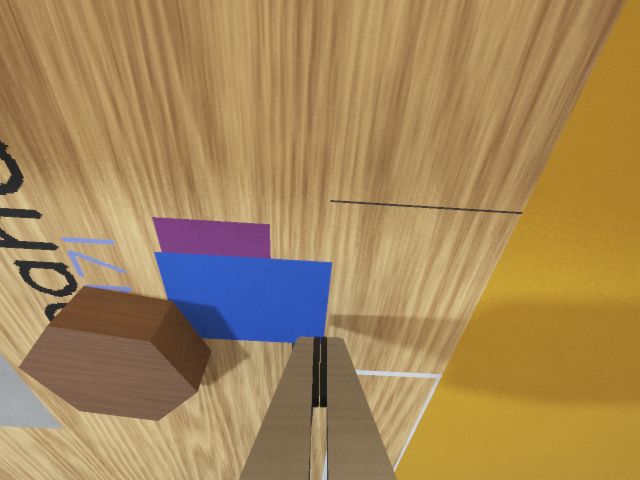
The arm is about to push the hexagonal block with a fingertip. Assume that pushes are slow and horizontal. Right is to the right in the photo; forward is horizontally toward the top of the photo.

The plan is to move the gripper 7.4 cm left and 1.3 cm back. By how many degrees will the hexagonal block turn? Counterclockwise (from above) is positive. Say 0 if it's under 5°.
0

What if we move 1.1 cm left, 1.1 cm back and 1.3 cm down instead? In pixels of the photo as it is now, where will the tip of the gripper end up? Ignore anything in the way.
(297, 333)

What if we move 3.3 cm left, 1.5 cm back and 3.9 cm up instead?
(216, 470)

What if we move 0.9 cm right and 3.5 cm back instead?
(340, 389)

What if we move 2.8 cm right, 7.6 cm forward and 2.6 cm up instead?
(463, 203)

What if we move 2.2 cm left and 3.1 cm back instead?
(272, 383)
